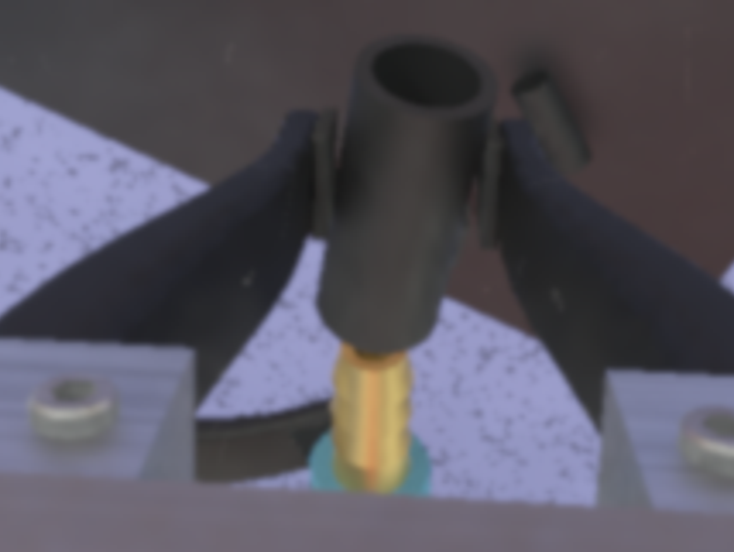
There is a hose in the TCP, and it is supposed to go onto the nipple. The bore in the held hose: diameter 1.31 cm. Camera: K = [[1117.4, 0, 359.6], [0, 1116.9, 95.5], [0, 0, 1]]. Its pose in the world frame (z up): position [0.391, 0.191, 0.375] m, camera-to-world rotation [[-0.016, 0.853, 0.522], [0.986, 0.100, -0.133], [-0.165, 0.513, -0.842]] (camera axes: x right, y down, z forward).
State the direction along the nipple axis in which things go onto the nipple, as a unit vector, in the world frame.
[1.00, 0.00, -0.03]

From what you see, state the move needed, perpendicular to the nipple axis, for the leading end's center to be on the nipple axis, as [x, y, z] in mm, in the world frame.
[-0.2, -1.2, -6.9]

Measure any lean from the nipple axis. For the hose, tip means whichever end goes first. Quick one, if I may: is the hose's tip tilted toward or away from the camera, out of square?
Away

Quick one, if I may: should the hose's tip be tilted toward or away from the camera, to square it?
Toward

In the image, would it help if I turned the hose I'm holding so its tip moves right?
Yes

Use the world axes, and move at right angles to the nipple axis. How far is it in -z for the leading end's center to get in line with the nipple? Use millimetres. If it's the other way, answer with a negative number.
7

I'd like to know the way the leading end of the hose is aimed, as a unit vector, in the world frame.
[0.99, -0.14, -0.05]

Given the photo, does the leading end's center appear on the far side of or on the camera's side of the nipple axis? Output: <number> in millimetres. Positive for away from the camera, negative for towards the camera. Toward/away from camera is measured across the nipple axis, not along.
-7

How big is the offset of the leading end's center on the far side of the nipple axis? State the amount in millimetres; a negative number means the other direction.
-7

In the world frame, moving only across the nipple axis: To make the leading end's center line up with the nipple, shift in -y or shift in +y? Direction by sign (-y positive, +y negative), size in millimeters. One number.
1

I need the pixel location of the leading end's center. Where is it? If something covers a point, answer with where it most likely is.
(376,307)

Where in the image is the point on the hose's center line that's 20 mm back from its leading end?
(400,197)

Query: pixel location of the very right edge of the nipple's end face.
(406,347)

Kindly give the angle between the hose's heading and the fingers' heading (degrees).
68

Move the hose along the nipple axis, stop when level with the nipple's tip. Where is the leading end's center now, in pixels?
(374,382)

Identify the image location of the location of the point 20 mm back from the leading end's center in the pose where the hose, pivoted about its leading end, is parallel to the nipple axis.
(379,191)
